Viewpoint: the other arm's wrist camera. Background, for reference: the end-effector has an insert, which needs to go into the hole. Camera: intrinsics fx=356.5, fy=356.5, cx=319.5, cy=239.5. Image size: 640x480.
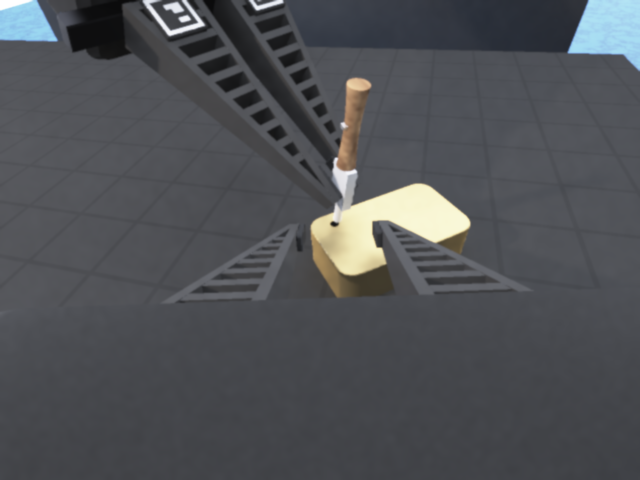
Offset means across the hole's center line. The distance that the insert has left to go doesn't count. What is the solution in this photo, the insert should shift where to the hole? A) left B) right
A
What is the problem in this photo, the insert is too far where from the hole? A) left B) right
B
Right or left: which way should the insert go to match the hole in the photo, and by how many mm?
Left, 1.3 mm
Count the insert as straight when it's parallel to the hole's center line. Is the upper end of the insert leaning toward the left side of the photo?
No
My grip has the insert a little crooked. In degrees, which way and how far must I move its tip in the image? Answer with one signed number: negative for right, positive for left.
-7°
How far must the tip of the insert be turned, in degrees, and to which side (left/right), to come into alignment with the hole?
7 degrees, right
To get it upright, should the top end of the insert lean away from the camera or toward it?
away
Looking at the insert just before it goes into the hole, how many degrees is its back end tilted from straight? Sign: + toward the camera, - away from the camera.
+6°
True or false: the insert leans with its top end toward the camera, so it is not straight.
True
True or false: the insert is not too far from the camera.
False
